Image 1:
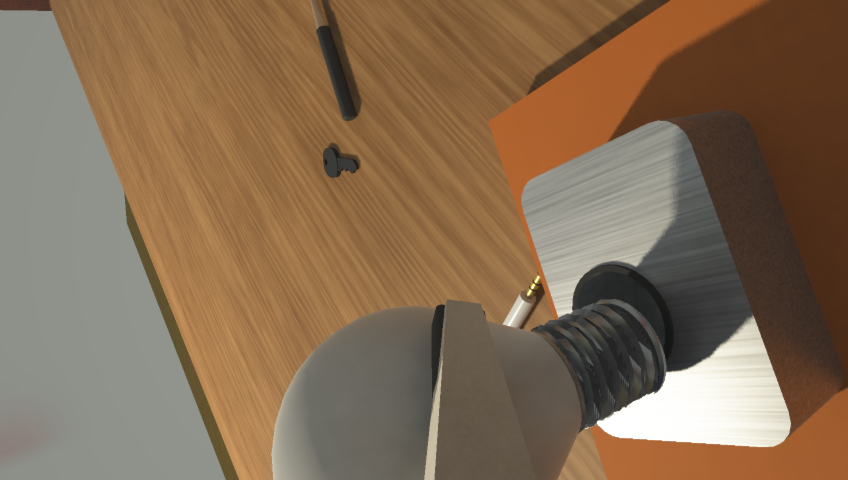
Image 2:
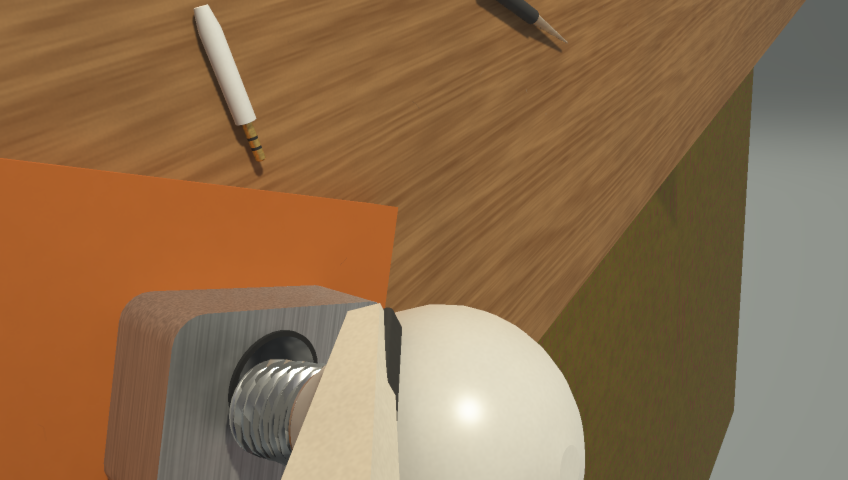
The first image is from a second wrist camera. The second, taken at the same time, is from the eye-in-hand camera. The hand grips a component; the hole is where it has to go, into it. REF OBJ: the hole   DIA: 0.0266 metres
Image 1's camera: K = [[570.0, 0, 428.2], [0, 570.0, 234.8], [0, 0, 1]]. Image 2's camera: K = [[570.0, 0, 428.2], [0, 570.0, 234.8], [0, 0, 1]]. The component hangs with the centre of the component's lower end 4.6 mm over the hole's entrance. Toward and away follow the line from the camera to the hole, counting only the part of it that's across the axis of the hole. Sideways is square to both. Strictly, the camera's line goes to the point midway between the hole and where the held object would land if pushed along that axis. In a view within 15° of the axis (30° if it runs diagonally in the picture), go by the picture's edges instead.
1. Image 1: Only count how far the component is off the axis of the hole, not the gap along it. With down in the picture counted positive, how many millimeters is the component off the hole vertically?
6.5 mm
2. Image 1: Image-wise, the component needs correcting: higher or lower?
Higher
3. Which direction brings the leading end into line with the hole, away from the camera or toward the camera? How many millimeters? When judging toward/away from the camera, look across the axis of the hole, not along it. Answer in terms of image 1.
away, 2.7 mm
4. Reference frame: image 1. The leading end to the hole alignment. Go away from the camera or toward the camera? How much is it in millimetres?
away, 2.7 mm
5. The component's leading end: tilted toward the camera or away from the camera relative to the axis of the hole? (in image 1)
toward
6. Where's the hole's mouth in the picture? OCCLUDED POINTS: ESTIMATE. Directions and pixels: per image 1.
(617, 321)
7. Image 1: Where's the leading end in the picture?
(627, 346)
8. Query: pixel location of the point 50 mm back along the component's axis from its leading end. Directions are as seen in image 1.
(452, 426)
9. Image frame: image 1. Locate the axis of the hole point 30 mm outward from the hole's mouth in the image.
(537, 359)
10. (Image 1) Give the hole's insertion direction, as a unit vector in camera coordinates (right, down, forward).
[0.80, -0.20, 0.56]
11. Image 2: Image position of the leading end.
(269, 406)
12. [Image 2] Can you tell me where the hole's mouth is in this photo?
(277, 382)
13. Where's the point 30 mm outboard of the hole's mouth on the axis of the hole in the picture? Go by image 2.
(351, 418)
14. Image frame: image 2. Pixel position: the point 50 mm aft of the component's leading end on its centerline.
(409, 435)
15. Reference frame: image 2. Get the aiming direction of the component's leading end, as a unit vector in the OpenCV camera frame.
[-0.78, 0.06, 0.62]
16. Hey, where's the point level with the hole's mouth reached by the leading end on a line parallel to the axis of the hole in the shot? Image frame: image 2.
(258, 401)
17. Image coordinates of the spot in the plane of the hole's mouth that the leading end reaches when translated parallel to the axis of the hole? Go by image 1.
(638, 340)
